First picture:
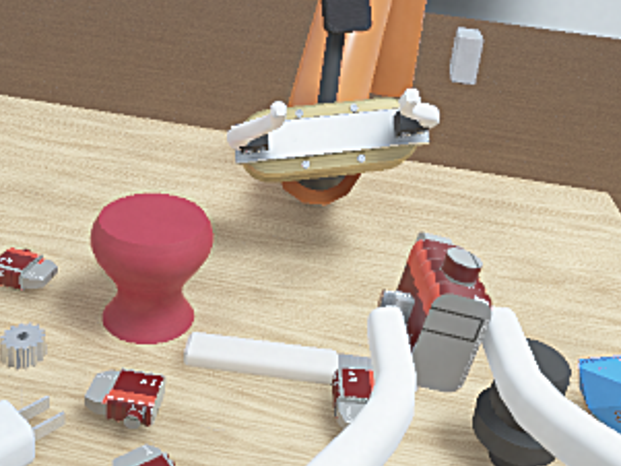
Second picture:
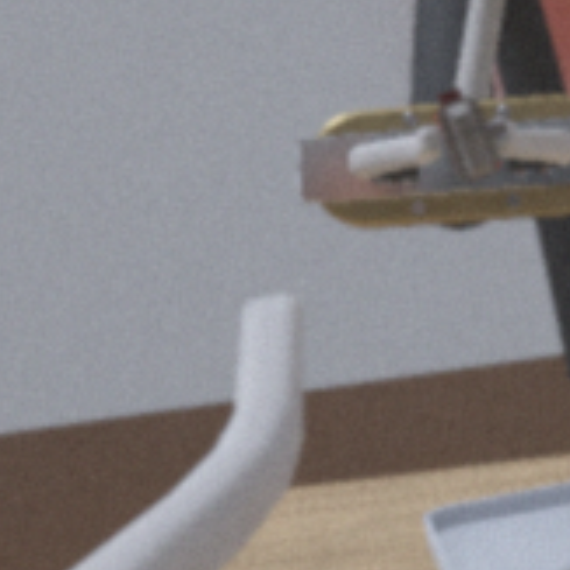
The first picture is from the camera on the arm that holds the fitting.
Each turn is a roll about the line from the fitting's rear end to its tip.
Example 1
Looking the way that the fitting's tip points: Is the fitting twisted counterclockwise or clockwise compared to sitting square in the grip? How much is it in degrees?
15° clockwise

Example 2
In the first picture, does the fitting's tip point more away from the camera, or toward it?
Away

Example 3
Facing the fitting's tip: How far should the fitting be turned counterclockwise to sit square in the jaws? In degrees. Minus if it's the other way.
-15
